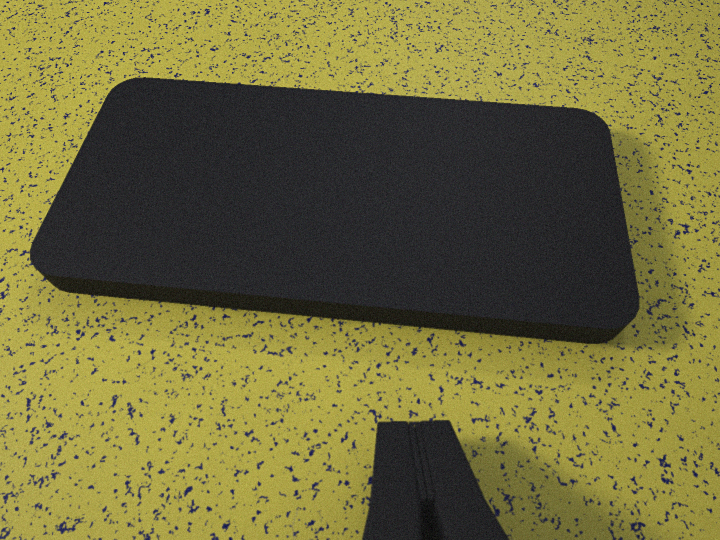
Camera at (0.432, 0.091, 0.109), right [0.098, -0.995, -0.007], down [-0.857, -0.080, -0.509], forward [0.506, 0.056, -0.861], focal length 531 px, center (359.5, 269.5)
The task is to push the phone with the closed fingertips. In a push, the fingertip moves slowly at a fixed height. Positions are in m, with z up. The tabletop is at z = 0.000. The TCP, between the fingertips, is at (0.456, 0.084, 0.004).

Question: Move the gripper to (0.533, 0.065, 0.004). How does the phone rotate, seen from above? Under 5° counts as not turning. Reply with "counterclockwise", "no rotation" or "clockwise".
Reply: counterclockwise
